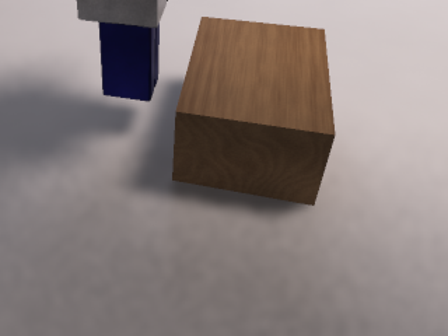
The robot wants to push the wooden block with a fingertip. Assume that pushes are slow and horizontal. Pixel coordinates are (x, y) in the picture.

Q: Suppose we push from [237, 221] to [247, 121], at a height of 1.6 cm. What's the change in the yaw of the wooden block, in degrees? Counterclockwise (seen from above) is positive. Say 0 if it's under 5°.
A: 0

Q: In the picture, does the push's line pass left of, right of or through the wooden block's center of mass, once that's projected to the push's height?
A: Through it
